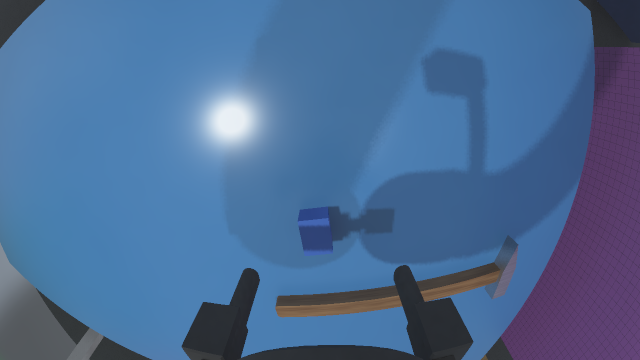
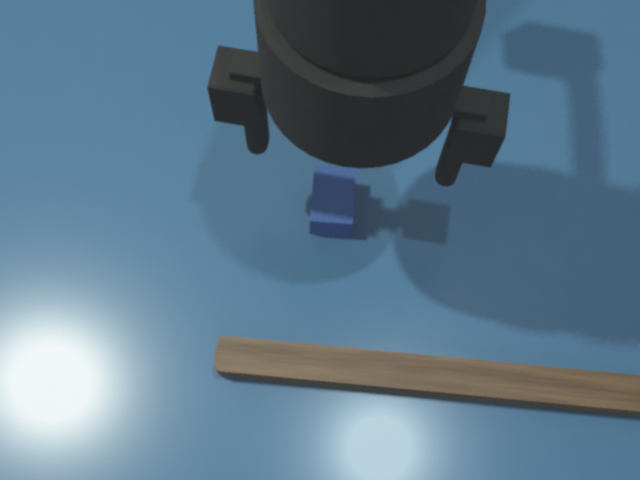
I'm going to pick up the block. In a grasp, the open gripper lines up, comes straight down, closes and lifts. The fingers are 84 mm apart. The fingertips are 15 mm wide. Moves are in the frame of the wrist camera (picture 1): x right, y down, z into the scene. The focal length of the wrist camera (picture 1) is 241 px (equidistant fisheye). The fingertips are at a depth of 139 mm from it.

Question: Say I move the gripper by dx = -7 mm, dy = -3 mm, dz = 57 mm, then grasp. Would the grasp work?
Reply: Yes

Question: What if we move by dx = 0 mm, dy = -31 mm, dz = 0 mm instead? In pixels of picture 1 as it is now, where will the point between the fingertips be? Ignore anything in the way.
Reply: [326, 228]

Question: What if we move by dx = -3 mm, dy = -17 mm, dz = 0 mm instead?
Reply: [321, 252]

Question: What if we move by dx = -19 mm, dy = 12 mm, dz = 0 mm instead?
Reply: [295, 294]

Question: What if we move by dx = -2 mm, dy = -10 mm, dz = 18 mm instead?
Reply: [323, 254]
